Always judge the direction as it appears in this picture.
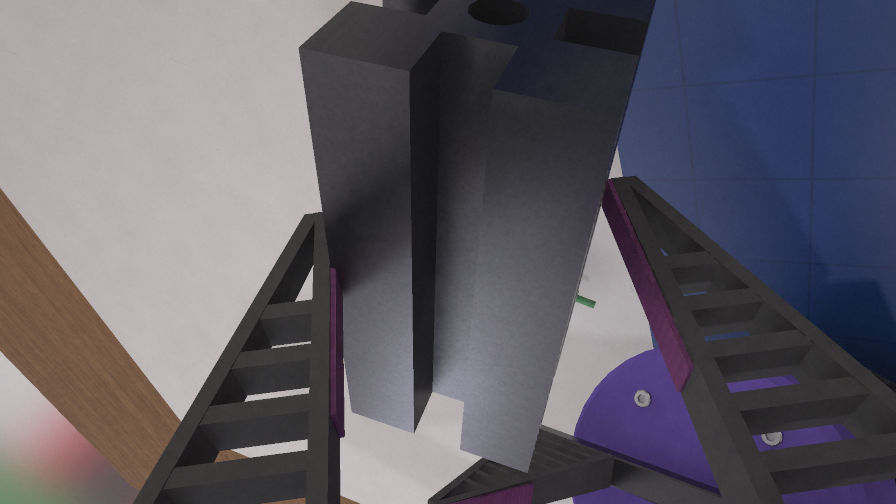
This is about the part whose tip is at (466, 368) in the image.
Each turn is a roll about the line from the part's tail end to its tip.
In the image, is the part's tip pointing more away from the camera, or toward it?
away

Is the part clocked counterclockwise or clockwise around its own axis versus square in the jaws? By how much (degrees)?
clockwise, 27 degrees

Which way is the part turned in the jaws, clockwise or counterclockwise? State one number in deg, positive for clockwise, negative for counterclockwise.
27
